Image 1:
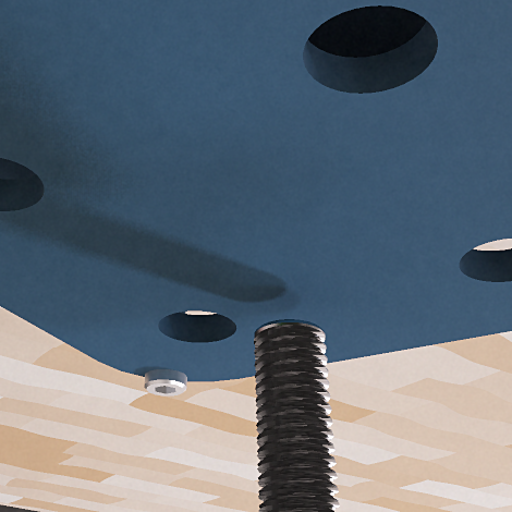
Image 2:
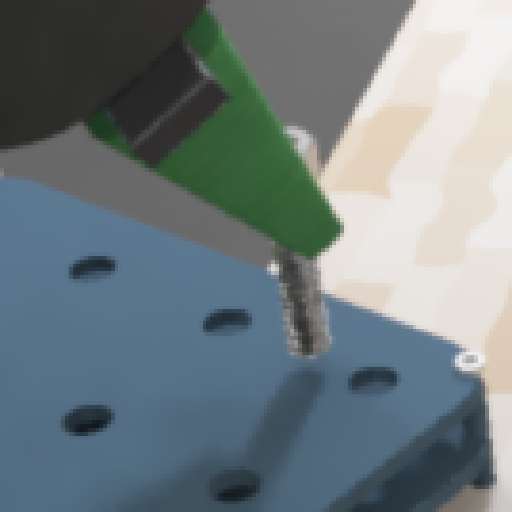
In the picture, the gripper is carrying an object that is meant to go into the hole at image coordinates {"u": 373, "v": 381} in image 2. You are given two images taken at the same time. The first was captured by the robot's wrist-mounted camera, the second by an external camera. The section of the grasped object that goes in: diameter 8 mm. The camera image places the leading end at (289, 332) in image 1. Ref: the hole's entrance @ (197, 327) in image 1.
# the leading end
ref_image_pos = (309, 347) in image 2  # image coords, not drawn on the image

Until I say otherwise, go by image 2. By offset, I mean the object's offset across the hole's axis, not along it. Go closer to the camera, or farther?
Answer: Closer.
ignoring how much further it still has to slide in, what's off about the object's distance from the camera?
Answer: it's too far
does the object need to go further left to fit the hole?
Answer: no
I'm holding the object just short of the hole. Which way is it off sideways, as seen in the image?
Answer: Left.
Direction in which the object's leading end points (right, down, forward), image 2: [0.09, 0.87, 0.48]
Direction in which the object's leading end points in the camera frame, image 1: [0.05, -0.78, 0.62]
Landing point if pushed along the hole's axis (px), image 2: (312, 365)
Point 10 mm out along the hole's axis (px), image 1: (195, 411)
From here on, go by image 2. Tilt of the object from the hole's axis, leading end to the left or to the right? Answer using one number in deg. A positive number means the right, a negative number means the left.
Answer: 0.0
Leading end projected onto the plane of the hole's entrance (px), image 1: (287, 299)
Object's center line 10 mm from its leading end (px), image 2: (302, 301)
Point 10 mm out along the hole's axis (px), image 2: (367, 335)
